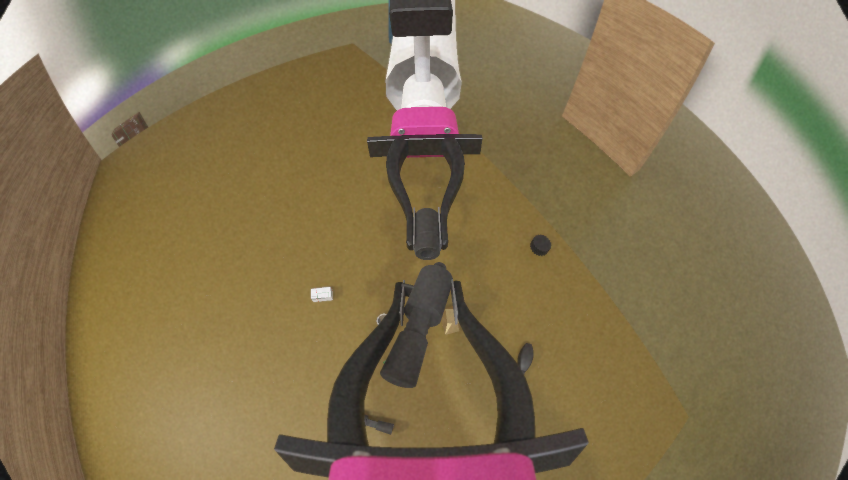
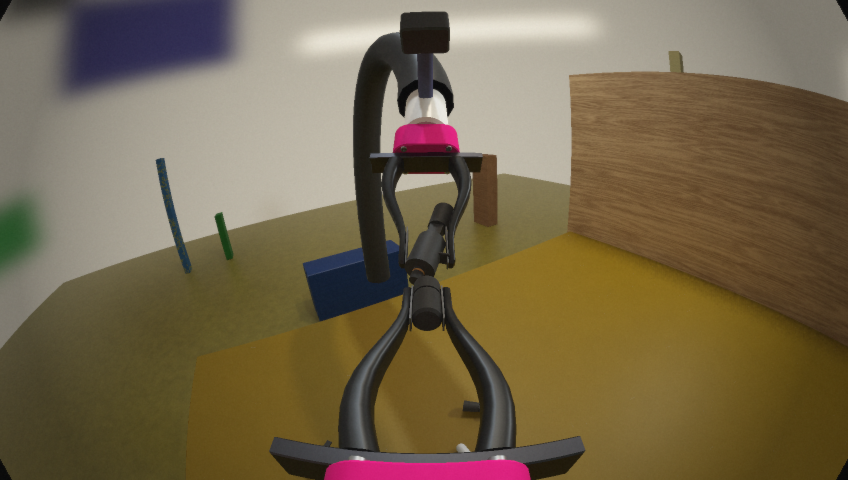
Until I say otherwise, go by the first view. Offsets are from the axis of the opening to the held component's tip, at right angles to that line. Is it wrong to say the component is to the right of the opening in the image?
No
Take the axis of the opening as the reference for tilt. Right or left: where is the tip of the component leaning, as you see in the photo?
right
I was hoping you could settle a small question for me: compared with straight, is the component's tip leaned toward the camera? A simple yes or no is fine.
No
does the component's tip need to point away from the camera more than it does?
no
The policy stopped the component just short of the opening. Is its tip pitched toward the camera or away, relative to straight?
Its tip is pitched away from the camera.
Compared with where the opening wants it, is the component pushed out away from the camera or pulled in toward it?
Pushed out
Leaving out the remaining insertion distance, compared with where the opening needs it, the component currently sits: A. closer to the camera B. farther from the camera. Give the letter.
B
